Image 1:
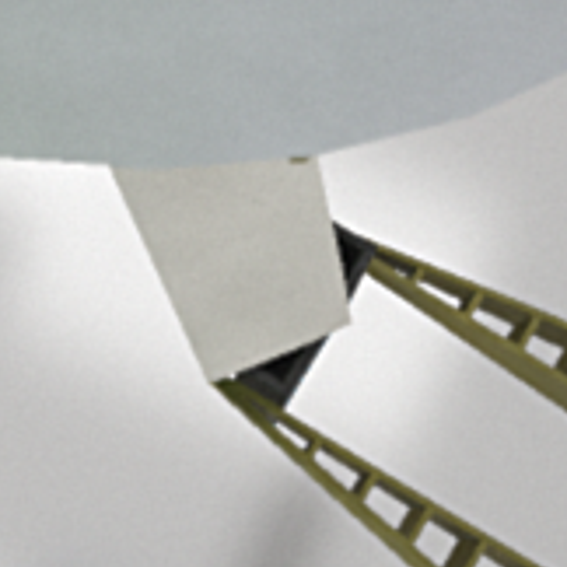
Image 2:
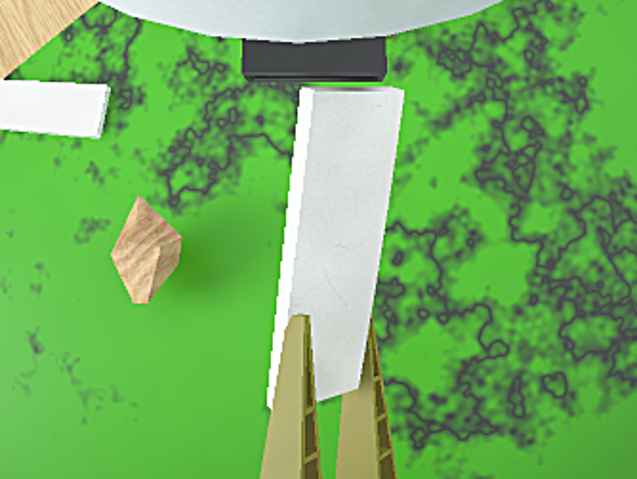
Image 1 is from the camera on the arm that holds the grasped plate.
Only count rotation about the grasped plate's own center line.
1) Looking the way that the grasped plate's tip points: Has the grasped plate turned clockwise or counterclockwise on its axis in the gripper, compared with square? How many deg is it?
19° counterclockwise
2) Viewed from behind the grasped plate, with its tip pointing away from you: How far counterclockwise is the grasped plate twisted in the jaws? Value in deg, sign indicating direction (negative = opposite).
19
